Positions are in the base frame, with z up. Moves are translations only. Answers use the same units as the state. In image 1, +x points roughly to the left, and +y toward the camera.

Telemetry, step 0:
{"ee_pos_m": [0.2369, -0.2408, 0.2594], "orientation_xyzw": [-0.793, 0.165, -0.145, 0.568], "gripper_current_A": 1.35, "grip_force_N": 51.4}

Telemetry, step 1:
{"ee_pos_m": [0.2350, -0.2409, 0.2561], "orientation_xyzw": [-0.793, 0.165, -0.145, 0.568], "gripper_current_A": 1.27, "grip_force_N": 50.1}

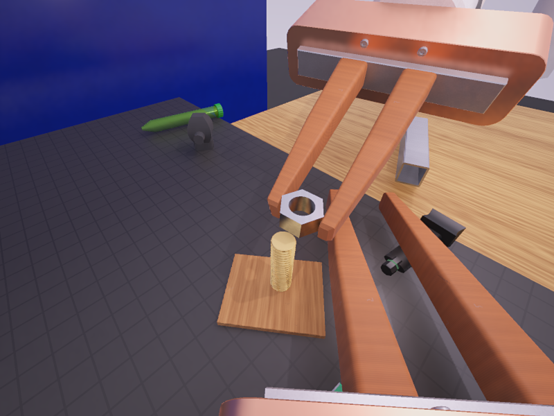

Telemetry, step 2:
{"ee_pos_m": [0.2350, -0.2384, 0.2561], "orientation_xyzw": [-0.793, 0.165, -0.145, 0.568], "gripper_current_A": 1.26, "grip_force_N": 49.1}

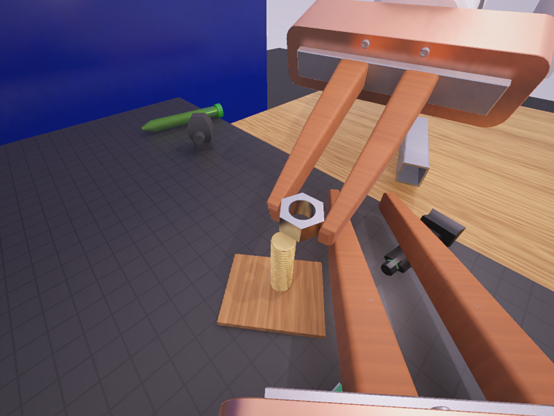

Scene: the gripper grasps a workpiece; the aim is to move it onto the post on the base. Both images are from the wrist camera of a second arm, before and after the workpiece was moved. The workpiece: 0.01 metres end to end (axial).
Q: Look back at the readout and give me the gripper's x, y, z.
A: [0.2350, -0.2384, 0.2561]
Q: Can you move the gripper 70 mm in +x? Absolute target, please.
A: [0.3050, -0.2384, 0.2561]
